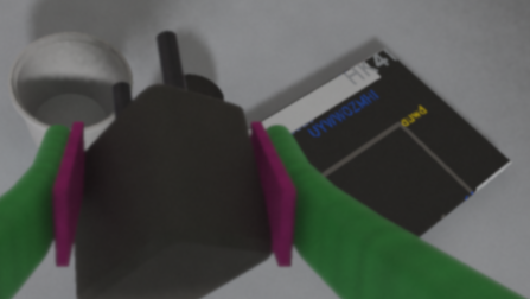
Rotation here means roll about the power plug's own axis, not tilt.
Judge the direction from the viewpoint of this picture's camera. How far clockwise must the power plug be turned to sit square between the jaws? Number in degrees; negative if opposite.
-31
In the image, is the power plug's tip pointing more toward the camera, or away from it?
Away
